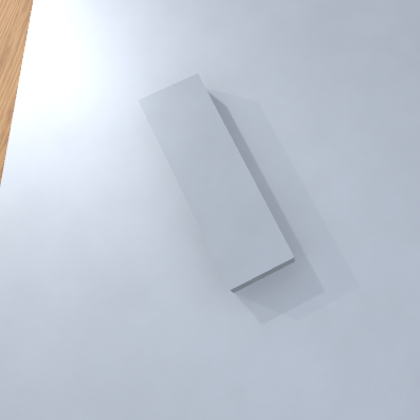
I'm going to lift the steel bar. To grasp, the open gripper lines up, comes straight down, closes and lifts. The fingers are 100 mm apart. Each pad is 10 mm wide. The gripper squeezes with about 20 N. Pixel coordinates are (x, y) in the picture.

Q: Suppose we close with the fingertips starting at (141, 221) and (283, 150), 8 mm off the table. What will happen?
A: It's held firmly, and lifts cleanly.
